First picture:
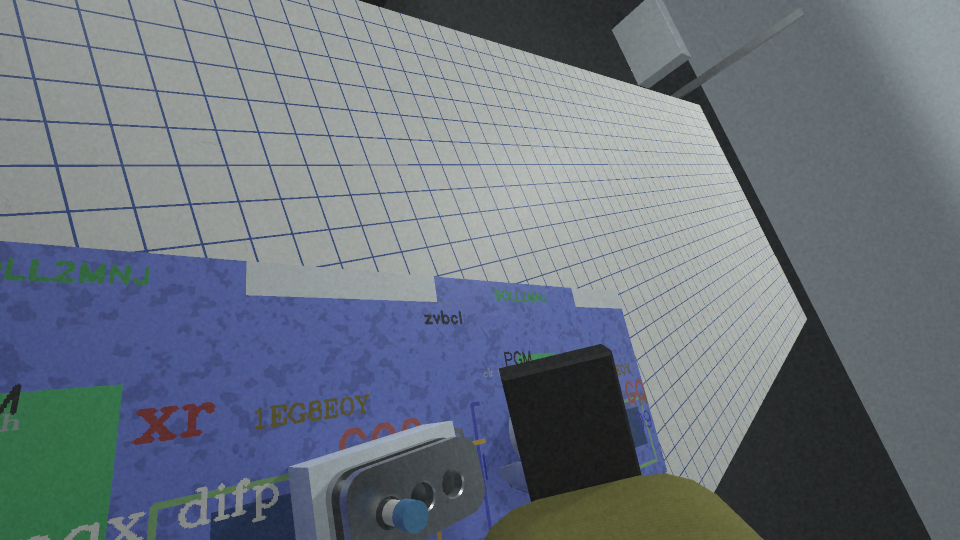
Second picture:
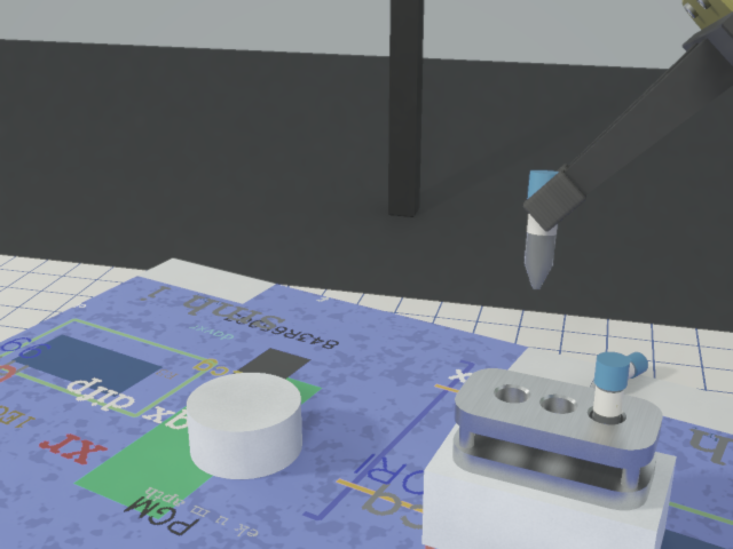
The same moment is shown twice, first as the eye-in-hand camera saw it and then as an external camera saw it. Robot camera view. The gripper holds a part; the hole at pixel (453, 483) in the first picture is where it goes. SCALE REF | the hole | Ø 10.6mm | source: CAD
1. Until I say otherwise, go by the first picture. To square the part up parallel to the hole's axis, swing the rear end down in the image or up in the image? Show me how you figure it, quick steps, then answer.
Tip at (500, 470)
10 mm back along its center line: (521, 476)
If it were straight, that would be at (520, 470)
The difference has a component of 5.8 px down in the image
At about 3.31 px/mm, that's 5.8 / 3.31 = 1.8 mm
Its rear end leans asin(1.8 / 10) = 10° that way, so its tip points up in the image
So: Up

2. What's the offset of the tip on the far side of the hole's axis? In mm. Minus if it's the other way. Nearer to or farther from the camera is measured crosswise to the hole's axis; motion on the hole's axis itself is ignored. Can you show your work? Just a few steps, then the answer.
The first picture: tip at (500, 470), hole at (453, 483)
The second picture: tip at (536, 288), hole at (512, 393)
Let g be the gap along the axis, d the offset away from the first picture's camera, and s the offset downward in the first picture
s ≈ -5.2 mm
In the first picture it looks 16.6 mm out along the axis: 0.57 g + 0.82 d + 0.02 s = 16.6
In the second picture it looks 31.9 mm out along the axis: 0.86 g + 0.28 d + 0.42 s = 31.9
Solving: g = 42.7 mm, d = -9.3 mm
So: -9.3

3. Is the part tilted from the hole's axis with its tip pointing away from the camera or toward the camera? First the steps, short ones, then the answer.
If it were straight, the part would be seen about 41° from end-on
It's seen about 47° from end-on
Its rear end leans 47 - 41 = 6° away from the camera, so its tip points toward the camera
So: Toward
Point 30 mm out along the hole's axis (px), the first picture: (497, 486)
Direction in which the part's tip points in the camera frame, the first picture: [-0.66, 0.15, 0.74]
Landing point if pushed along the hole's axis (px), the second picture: (526, 410)
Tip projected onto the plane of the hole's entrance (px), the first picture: (436, 469)
